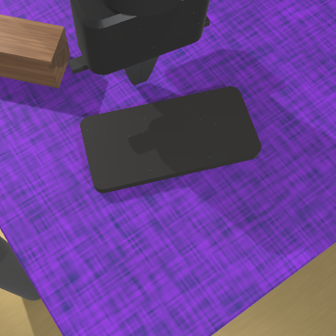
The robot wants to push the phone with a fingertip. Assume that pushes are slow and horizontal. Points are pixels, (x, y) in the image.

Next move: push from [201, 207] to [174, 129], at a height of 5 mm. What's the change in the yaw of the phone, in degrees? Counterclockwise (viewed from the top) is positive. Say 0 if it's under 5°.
14
